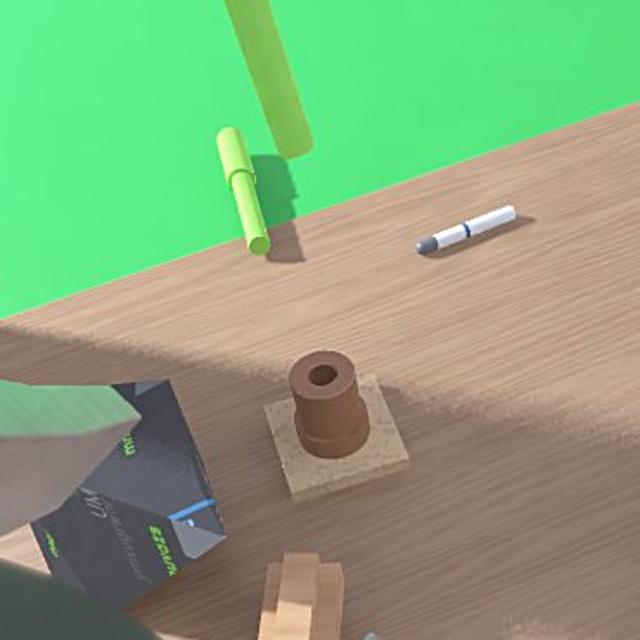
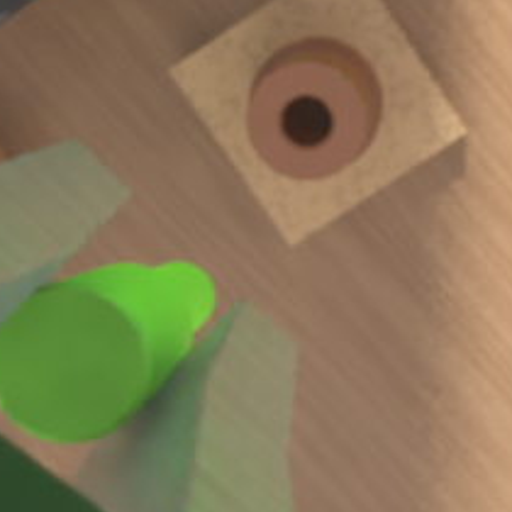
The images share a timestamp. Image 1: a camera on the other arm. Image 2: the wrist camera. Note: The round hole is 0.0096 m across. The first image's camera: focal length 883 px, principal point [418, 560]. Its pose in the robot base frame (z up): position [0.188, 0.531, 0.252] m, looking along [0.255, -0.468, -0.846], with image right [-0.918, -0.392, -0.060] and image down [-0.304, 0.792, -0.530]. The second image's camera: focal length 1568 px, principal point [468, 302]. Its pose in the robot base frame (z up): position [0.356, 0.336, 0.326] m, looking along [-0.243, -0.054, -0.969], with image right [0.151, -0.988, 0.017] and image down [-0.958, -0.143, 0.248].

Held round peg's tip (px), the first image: [296, 148]
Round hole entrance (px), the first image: [321, 373]
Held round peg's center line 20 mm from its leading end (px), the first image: [267, 63]
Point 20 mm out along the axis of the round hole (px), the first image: [312, 329]
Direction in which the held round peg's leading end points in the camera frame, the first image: [0.22, 0.60, 0.77]
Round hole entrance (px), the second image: [306, 121]
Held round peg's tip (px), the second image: [178, 297]
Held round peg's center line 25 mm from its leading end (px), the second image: [155, 311]
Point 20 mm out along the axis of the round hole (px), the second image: [296, 137]
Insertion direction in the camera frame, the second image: [-0.02, -0.25, 0.97]
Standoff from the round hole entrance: 89.4 mm
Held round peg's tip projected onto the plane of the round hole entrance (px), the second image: [256, 180]
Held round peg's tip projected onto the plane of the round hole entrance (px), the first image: [344, 399]
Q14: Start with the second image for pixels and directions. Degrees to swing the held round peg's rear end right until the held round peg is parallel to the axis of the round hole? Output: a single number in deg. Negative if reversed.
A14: -3
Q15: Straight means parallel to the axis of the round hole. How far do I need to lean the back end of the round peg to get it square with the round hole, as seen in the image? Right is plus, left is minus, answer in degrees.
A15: -3°
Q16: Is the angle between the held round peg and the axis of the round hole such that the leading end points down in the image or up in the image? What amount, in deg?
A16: Down, 10°
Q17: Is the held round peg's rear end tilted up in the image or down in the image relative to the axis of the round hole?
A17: Up
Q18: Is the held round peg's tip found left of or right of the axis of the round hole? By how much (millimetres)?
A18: Left, 9.6 mm
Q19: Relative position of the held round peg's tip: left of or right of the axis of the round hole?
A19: Left
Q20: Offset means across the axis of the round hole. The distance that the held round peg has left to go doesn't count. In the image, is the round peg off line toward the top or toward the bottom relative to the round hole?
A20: Toward the bottom
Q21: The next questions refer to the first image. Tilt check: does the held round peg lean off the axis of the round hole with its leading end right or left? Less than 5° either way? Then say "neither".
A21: Right
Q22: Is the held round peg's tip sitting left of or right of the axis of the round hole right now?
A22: Right
